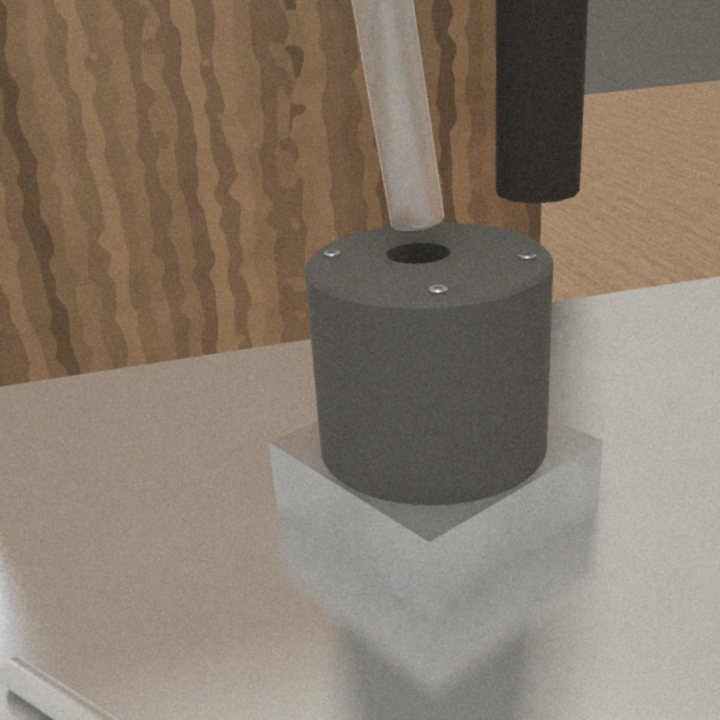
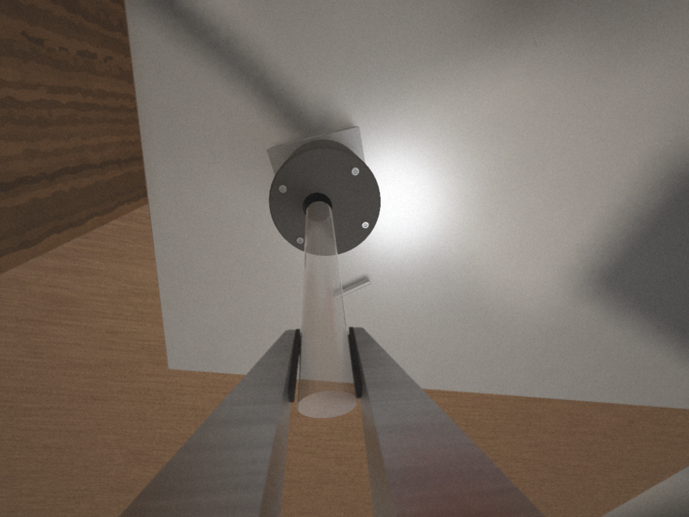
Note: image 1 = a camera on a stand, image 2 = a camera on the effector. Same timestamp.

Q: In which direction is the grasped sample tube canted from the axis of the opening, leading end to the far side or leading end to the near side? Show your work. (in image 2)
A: Leading end at (319, 212)
50 mm back along its center line: (321, 259)
If it were straight, that would be at (318, 246)
The difference has a component of 13.5 px to the far side
At about 1.88 px/mm, that's 13.5 / 1.88 = 7.2 mm
Its tail end leans asin(7.2 / 50) = 8° that way, so its leading end points to the near side
Final answer: Near side
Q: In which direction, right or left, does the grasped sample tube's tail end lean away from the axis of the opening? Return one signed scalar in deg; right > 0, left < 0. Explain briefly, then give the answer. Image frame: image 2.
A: Leading end at (319, 212)
50 mm back along its center line: (321, 259)
If it were straight, that would be at (318, 246)
The difference has a component of 2.6 px right
At about 2.12 px/mm, that's 2.6 / 2.12 = 1.2 mm
Its tail end leans asin(1.2 / 50) = 1° that way, so its leading end points left
Final answer: 1
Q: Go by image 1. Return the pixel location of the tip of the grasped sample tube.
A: (417, 223)
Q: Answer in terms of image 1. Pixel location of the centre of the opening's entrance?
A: (418, 253)
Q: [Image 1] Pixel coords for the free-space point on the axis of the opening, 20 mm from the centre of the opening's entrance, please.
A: (416, 189)
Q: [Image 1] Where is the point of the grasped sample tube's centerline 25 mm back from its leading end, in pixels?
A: (405, 143)
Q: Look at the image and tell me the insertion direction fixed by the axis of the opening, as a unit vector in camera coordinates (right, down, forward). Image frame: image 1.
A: [0.06, 0.90, 0.43]
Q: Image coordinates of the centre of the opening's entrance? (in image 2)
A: (317, 207)
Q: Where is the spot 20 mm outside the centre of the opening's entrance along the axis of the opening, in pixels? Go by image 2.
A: (317, 217)
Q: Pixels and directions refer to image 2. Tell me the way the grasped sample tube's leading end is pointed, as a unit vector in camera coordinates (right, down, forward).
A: [-0.10, -0.60, 0.79]
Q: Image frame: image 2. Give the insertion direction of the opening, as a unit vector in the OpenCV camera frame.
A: [-0.09, -0.48, 0.87]
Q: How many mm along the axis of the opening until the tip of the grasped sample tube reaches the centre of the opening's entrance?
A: 9.9 mm
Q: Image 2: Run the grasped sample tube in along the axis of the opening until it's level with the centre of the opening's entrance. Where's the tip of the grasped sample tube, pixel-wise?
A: (319, 207)
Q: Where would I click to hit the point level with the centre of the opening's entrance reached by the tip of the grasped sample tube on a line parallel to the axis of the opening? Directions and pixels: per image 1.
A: (418, 253)
